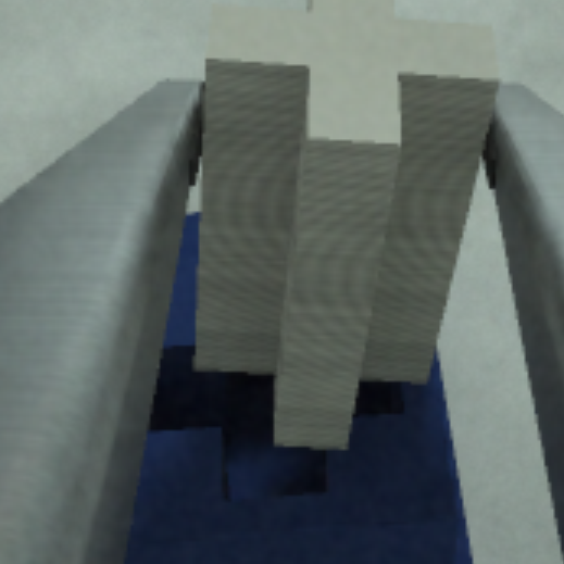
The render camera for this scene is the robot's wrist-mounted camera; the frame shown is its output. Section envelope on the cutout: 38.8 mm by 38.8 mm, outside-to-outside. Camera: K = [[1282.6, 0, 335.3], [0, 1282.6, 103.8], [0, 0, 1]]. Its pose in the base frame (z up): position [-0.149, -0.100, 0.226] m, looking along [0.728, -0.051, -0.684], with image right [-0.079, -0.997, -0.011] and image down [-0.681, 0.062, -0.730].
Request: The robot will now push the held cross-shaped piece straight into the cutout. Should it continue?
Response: No. Tilt the held cross-shaped piece's top 6.2° left, pivoting on its bottom. Twist it 4.7° counterclockwise, as seen from its top. Shift the held cross-shaped piece 6.4 mm left and 2.0 mm toward the camera. Then guide it straight in.

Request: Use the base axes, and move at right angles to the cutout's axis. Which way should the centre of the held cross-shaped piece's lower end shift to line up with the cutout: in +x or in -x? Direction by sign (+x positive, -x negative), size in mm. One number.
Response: -1.9

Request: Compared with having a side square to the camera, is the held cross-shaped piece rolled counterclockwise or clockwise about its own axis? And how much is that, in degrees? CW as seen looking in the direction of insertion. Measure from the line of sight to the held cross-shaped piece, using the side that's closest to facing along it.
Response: Counterclockwise, 5.3°

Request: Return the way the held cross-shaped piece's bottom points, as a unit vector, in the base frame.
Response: [-0.01, 0.11, -0.99]

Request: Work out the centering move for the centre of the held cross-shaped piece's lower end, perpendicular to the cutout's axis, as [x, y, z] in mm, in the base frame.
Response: [-1.9, 6.5, 0.0]

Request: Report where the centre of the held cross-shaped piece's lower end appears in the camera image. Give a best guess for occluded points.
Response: [311, 347]

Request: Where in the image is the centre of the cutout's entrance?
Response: [270, 379]

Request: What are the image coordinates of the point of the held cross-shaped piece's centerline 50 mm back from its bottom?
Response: [345, 98]

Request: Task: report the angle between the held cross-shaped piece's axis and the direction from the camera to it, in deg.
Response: 37.4°

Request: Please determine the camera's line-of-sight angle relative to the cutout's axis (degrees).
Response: 34.9°

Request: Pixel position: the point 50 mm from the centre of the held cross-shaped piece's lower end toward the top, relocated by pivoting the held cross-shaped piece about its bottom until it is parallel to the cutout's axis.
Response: [302, 102]

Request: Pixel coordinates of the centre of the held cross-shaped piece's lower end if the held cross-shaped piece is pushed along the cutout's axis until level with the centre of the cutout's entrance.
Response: [312, 366]
